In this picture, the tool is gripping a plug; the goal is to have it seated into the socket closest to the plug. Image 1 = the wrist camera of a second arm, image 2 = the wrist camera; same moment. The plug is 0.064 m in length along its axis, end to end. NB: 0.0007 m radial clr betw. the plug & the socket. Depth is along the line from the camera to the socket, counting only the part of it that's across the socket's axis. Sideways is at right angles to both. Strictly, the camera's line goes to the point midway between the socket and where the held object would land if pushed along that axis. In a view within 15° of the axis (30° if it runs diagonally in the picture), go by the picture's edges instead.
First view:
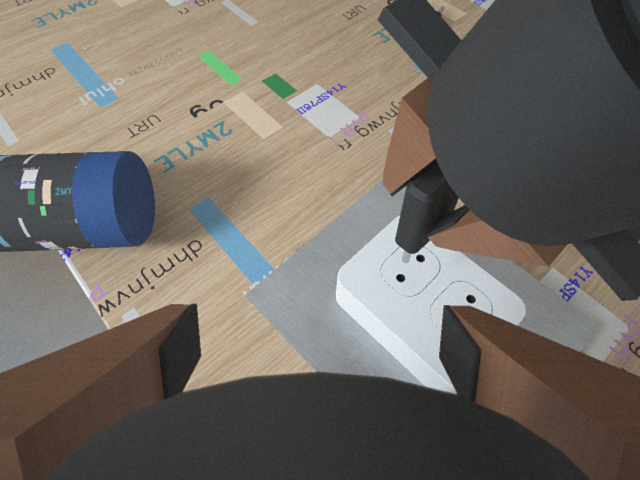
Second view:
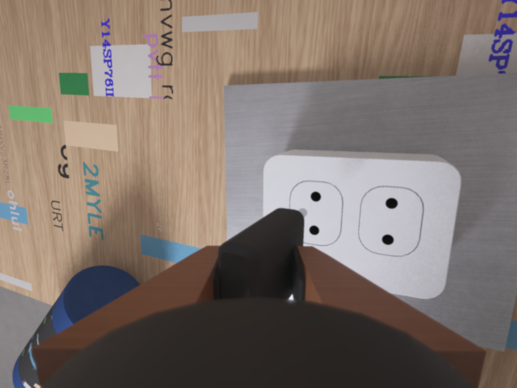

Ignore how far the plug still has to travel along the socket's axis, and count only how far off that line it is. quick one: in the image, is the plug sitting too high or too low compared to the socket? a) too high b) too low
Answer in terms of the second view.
b
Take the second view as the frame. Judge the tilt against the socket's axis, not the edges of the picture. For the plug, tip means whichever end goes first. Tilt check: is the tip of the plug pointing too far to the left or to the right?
right
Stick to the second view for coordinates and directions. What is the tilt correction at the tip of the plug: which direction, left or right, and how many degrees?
Left, 4°
